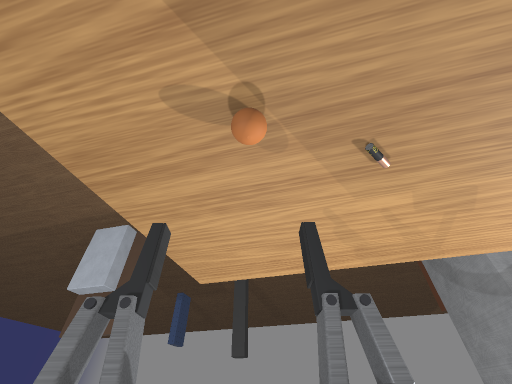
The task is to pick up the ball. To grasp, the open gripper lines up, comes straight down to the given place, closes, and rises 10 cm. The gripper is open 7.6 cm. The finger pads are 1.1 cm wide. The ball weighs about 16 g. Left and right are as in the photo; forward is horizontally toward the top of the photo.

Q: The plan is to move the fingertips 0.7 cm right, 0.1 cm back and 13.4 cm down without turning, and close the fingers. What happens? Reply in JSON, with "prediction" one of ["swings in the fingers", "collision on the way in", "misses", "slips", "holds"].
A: {"prediction": "slips"}

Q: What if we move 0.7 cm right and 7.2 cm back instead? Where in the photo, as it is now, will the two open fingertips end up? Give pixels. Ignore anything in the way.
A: (201, 276) and (295, 275)

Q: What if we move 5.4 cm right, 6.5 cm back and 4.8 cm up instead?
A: (262, 342) and (376, 341)
